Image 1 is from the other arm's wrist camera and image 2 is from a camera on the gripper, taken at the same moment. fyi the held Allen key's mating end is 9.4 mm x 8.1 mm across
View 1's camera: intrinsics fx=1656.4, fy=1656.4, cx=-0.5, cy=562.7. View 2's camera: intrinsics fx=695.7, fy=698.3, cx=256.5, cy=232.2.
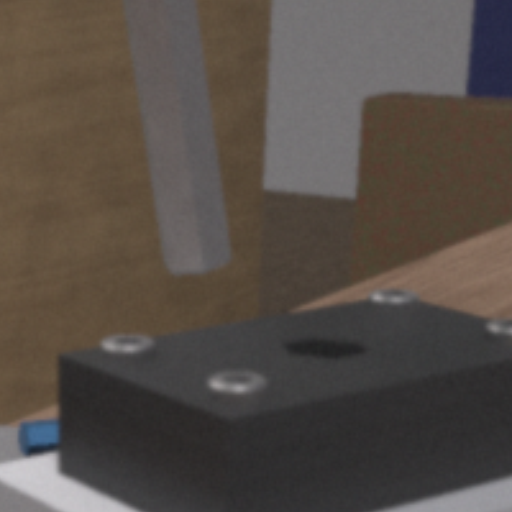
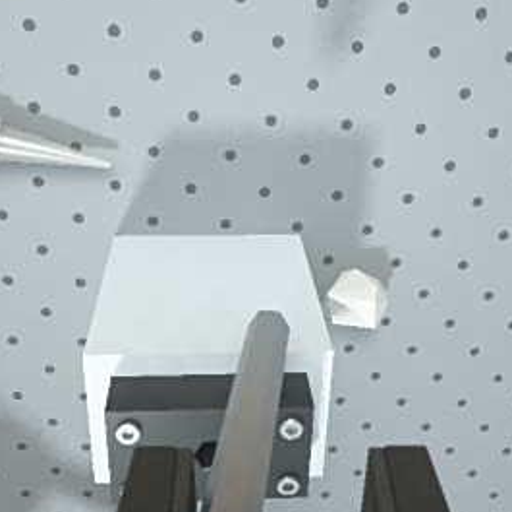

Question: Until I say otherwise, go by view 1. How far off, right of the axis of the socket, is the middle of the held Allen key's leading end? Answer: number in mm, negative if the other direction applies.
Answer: -15.5
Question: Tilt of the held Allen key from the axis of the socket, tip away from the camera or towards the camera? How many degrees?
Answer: Away, 6°
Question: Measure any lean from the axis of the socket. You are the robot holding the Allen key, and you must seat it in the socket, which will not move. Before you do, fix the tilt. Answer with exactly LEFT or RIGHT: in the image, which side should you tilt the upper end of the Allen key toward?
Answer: RIGHT
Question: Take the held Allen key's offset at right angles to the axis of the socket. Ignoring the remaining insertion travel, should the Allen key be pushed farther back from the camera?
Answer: No.
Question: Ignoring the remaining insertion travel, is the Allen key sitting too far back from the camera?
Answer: Yes.
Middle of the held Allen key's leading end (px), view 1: (198, 265)
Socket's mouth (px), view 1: (325, 346)
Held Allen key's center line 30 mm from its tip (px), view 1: (163, 32)
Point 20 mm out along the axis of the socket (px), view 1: (337, 161)
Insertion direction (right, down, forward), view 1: [0.01, 0.93, 0.38]
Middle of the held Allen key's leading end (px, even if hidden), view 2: (269, 325)
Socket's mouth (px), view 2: (213, 455)
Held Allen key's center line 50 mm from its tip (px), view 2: (236, 487)
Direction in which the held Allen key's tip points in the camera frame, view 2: [0.12, -0.39, 0.91]
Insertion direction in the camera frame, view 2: [-0.07, -0.43, 0.90]
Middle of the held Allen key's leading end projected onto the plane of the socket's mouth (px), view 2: (269, 322)
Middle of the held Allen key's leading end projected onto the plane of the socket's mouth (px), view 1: (198, 272)
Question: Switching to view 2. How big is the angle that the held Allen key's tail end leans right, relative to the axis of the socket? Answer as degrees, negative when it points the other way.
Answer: -11
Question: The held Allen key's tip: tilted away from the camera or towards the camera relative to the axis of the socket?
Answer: Away
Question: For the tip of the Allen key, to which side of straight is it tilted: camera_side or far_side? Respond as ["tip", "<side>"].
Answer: ["tip", "far_side"]
